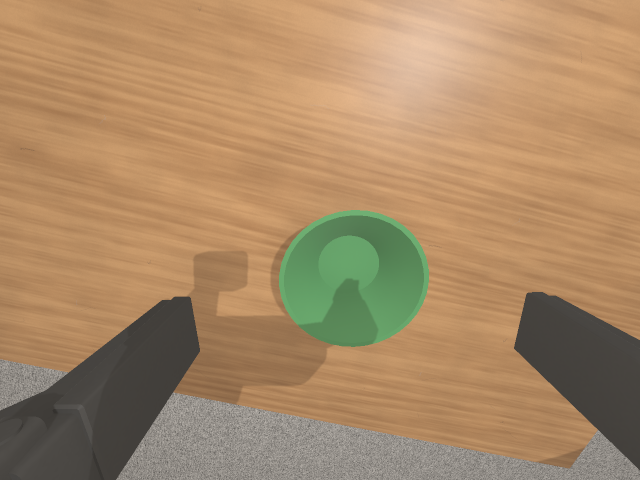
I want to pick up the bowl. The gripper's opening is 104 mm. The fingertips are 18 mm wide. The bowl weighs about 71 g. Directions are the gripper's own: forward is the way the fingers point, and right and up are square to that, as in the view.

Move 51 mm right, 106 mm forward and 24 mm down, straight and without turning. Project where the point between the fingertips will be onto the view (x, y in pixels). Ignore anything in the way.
(407, 265)

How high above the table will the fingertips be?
26 mm

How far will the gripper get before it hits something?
All the way
